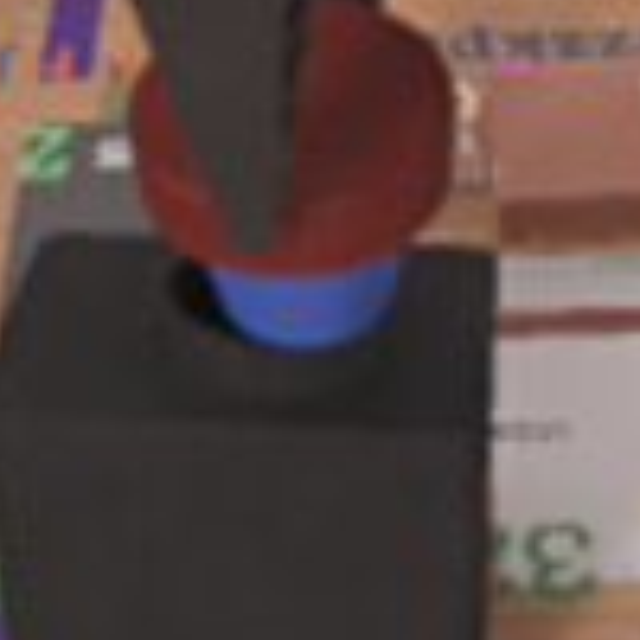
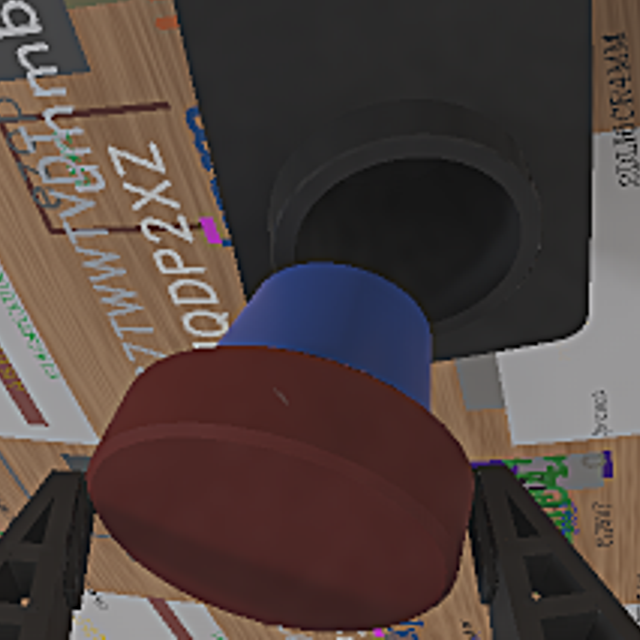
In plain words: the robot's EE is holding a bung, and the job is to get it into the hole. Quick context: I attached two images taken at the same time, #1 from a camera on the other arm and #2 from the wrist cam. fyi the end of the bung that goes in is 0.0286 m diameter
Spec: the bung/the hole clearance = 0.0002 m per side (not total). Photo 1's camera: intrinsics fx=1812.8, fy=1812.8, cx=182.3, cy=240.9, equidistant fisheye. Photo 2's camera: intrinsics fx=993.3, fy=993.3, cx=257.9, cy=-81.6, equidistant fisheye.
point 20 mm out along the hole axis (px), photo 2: (429, 364)
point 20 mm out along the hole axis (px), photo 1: (267, 153)
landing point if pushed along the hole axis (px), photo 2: (337, 295)
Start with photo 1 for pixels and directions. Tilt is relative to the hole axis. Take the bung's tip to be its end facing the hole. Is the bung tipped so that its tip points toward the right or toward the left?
Its tip points toward the right.
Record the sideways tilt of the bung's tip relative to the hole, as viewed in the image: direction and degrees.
Right, 3.0°
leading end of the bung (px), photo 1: (308, 280)
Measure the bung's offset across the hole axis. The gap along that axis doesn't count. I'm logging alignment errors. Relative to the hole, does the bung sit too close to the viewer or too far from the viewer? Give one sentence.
It sits too close to the viewer.
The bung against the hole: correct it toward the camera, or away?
away
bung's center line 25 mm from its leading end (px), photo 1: (294, 143)
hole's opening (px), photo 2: (409, 248)
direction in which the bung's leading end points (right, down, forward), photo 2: [0.29, -0.39, 0.87]
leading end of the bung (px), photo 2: (339, 329)
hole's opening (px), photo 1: (271, 281)
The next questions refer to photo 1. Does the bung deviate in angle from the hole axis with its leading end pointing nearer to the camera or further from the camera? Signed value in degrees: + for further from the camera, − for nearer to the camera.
16.4
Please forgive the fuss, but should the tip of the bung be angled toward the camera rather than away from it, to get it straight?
Yes
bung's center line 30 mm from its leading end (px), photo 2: (271, 523)
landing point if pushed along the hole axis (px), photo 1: (309, 321)
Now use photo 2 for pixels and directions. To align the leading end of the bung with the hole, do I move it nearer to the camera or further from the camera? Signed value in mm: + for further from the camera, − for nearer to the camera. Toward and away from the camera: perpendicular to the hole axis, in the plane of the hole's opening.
-6.4
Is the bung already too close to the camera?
No
